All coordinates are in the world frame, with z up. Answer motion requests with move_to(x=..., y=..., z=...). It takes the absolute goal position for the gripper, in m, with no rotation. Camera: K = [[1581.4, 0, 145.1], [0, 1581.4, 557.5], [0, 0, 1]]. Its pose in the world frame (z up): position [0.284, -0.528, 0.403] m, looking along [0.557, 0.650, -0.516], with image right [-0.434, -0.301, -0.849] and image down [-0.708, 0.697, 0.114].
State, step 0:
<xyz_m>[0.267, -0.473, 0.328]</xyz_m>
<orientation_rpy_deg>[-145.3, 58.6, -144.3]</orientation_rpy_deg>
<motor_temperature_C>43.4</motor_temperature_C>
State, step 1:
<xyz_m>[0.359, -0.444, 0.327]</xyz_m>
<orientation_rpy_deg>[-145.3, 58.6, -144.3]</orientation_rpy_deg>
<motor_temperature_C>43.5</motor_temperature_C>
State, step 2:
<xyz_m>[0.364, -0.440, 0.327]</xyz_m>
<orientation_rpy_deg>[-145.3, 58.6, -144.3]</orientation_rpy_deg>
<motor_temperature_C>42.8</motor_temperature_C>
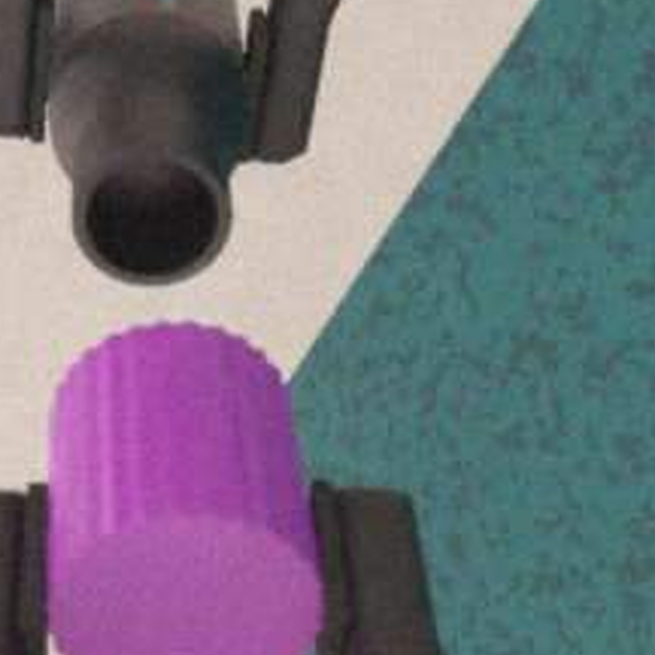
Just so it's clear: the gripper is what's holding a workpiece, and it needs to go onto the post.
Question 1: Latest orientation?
[-145.3, 58.6, -144.3]
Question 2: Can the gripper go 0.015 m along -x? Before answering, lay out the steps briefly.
Now at [0.364, -0.440, 0.327]
Move by [-0.015, 0.000, 0.000]
x: 0.364 - 0.015 = 0.349
y: -0.440 + 0.000 = -0.440
z: 0.327 + 0.000 = 0.327
Answer: move_to(x=0.349, y=-0.440, z=0.327)
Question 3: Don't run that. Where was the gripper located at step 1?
[0.359, -0.444, 0.327]
